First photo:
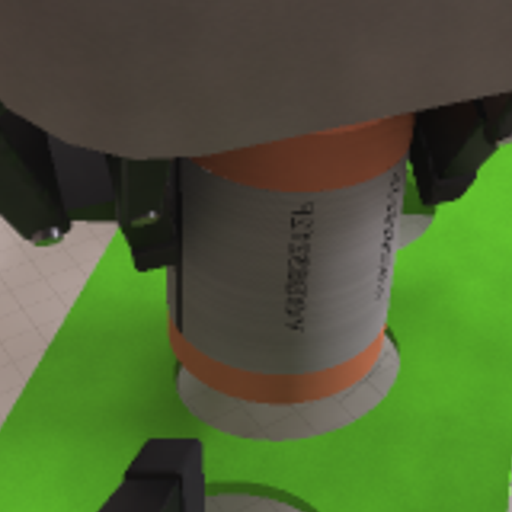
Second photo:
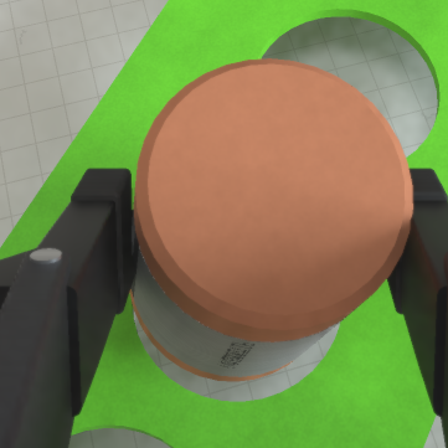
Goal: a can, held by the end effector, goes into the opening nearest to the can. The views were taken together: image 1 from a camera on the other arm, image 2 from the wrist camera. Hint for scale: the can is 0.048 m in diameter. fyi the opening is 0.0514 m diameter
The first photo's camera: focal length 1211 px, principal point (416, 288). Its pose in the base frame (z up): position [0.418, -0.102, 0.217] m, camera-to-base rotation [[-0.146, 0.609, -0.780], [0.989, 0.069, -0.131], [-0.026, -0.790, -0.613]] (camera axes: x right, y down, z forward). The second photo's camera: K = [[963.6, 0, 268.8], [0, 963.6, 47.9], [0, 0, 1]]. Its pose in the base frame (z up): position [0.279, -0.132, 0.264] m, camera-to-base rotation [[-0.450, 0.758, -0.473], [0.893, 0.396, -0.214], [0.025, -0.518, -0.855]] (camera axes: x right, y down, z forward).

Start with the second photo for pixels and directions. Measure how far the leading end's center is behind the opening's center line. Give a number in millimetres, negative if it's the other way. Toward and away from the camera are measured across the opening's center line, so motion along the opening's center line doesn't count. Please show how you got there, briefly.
The second photo: leading end at (231, 275), opening at (238, 290)
The first photo: leading end at (276, 332), opening at (287, 360)
Let g be the gap along the axis, d the offset away from the second photo's camera, and s the offset to the right in the second photo
s ≈ -1.5 mm
In the second photo it looks 3.5 mm out along the axis: 0.29 g + 0.96 d + 0.01 s = 3.5
In the first photo it looks 6.6 mm out along the axis: 0.76 g + 0.64 d + 0.13 s = 6.6
Solving: g = 7.9 mm, d = 1.3 mm
So: +1.3

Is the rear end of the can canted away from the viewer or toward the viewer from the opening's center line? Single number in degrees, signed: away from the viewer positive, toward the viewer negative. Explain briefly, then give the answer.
Leading end at (231, 275)
50 mm back along its center line: (261, 217)
If it were straight, that would be at (229, 192)
The difference has a component of 24.2 px toward the viewer
At about 4.95 px/mm, that's 24.2 / 4.95 = 4.9 mm
Its rear end leans asin(4.9 / 50) = 6° that way, so its leading end points away from the viewer
So: -6

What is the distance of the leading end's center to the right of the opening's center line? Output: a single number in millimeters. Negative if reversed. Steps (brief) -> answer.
Leading end at (231, 275), opening at (238, 290)
Gap along the axis ≈ 7.9 mm
Pushed straight in, it lands at (231, 285)
Its miss has a component of 6.1 px to the left
Scale that way ≈ 4.14 px/mm
Offset = 6.1 / 4.14 = 1.5 mm
So: -1.5

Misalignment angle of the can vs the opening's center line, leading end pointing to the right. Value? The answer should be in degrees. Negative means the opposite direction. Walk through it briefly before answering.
Leading end at (231, 275)
50 mm back along its center line: (261, 217)
If it were straight, that would be at (229, 192)
The difference has a component of 31.2 px to the right
At about 5.27 px/mm, that's 31.2 / 5.27 = 5.9 mm
Its rear end leans asin(5.9 / 50) = 7° that way, so its leading end points to the left
So: -7
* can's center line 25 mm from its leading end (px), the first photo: (282, 246)
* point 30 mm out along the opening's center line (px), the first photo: (274, 254)
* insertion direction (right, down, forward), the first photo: [0.03, 0.79, 0.61]
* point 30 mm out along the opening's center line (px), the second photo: (237, 248)
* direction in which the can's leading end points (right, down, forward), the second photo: [-0.15, 0.43, 0.89]
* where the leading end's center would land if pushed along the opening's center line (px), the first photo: (280, 359)
